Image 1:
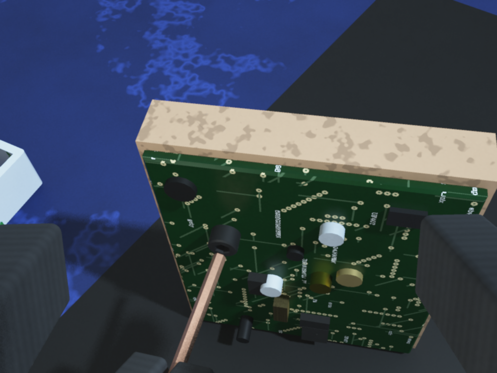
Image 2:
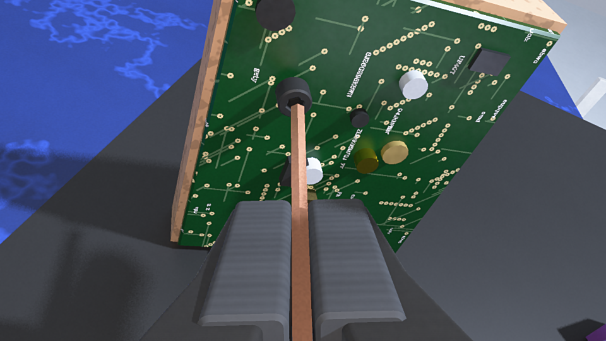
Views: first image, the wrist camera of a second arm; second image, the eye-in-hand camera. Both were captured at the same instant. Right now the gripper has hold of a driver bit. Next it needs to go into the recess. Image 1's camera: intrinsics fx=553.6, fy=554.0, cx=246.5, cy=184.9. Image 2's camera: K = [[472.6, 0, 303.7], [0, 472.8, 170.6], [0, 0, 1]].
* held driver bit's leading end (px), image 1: (220, 255)
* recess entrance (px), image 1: (222, 249)
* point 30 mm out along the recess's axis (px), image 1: (192, 365)
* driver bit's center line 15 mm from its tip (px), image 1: (199, 310)
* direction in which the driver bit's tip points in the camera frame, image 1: [0.30, -0.80, 0.51]
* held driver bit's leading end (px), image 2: (297, 108)
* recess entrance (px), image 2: (295, 104)
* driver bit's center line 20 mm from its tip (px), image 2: (299, 178)
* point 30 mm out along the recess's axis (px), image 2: (319, 210)
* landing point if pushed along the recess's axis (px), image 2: (296, 102)
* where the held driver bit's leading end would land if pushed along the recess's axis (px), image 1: (222, 248)
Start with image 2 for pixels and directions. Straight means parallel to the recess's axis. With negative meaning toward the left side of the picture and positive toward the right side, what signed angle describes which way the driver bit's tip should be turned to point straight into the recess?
-8°
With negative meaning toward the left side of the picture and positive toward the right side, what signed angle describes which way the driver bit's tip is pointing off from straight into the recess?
+8°
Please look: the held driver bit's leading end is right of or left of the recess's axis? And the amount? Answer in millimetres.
0.3 mm right
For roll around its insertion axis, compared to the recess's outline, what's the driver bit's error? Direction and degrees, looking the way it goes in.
Counterclockwise 19°
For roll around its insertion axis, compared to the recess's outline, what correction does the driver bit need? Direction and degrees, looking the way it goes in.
Clockwise 19°
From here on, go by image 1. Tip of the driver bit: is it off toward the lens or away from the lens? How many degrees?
Toward the lens, 5°
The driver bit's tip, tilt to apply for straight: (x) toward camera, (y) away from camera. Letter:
y
